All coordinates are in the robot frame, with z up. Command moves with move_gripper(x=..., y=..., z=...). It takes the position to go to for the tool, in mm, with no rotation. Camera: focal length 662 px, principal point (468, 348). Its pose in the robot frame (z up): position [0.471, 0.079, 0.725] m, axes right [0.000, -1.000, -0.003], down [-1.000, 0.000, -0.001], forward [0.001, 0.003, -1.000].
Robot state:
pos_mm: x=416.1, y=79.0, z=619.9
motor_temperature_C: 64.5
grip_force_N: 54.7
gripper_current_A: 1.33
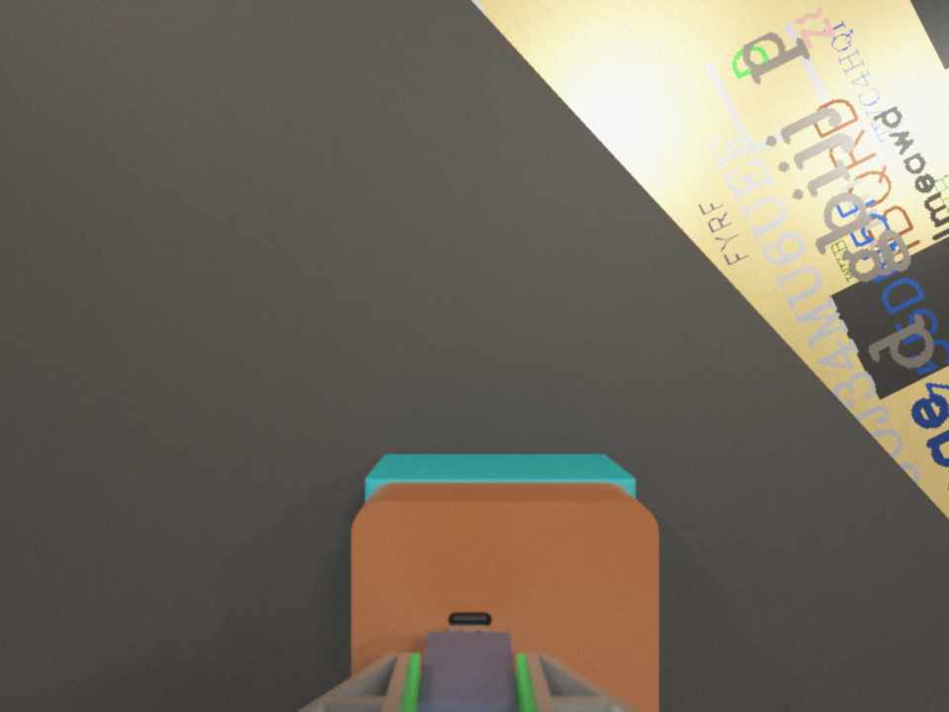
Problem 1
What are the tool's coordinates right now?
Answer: x=416.1, y=79.0, z=619.9
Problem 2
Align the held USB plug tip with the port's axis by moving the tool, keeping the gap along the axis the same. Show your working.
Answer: Now at x=416.1, y=79.0, z=619.9
Move by x=0.0, y=-0.1, z=0.0
x: 416.1 + 0.0 = 416.1
y: 79.0 - 0.1 = 78.9
z: 619.9 + 0.0 = 619.9
Final answer: move_gripper(x=416.1, y=78.9, z=619.9)
